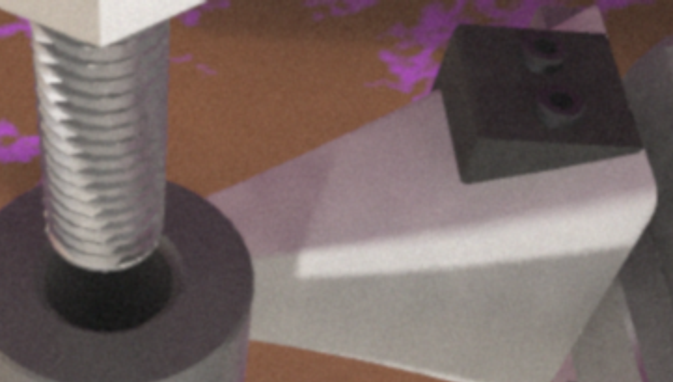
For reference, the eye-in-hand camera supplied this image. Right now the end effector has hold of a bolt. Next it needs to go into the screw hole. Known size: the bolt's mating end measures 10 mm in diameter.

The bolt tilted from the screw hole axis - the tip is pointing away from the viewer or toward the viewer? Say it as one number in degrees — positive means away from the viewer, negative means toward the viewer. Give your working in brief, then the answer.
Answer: Tip at [105, 226]
20 mm back along its center line: [100, 47]
If it were straight, that would be at [100, 35]
The difference has a component of 11.3 px toward the viewer
At about 9.46 px/mm, that's 11.3 / 9.46 = 1.2 mm
Its back end leans asin(1.2 / 20) = 3° that way, so its tip points away from the viewer
=> 3
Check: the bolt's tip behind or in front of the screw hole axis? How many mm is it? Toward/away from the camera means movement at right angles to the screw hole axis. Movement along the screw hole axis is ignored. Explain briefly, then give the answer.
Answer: Tip at [105, 226], screw hole at [108, 273]
Gap along the axis ≈ 4.1 mm
Pushed straight in, it lands at [106, 259]
Its miss has a component of 14.3 px away from the viewer
Scale that way ≈ 8.92 px/mm
Offset = 14.3 / 8.92 = 1.6 mm
=> 1.6 mm behind
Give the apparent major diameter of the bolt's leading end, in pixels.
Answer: 114
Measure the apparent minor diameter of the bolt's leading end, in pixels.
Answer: 90
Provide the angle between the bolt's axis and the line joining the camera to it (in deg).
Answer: 39
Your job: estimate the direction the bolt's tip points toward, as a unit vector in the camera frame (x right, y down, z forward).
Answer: [0.00, 0.50, 0.87]
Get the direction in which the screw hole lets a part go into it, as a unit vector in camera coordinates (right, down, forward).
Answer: [0.01, 0.55, 0.83]
